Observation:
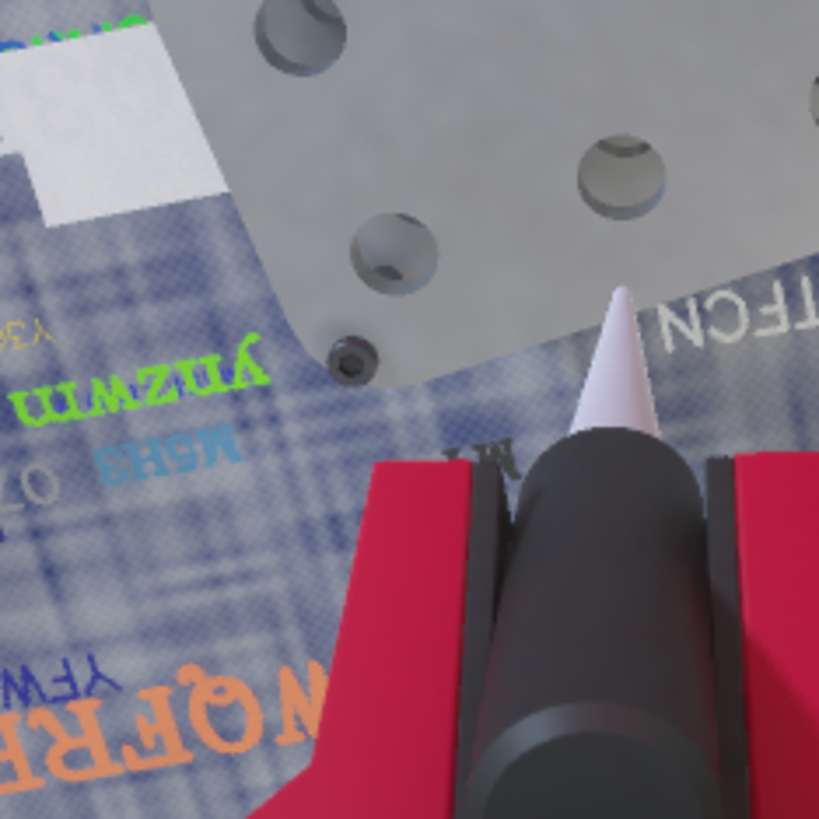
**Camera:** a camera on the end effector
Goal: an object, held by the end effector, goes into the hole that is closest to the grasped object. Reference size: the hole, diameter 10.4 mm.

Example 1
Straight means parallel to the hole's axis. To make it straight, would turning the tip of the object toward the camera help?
Yes
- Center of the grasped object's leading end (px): [622, 294]
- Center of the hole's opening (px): [621, 178]
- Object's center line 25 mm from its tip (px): [617, 393]
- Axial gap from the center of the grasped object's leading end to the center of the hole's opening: 37.2 mm
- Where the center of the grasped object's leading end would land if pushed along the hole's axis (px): [628, 176]
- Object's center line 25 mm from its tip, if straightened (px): [617, 407]
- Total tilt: 3°
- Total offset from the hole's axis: 0.8 mm
